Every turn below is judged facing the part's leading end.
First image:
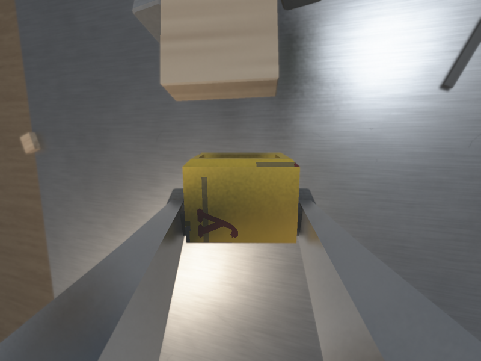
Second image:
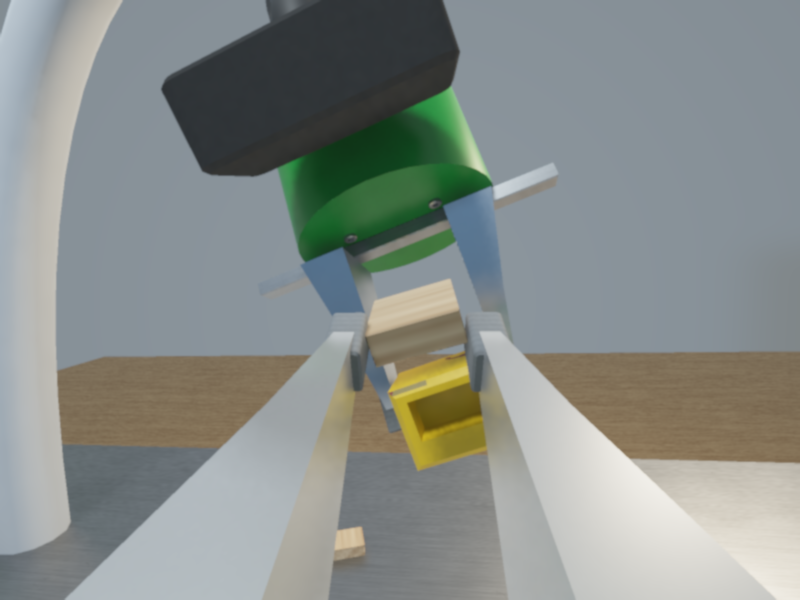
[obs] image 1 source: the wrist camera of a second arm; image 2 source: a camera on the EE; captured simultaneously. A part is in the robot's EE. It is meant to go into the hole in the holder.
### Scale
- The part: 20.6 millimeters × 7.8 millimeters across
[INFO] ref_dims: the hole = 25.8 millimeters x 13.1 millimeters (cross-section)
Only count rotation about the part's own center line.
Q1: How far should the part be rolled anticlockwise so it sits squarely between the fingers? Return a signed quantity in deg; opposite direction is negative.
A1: 16.6
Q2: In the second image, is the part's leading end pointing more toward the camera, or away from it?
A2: Away
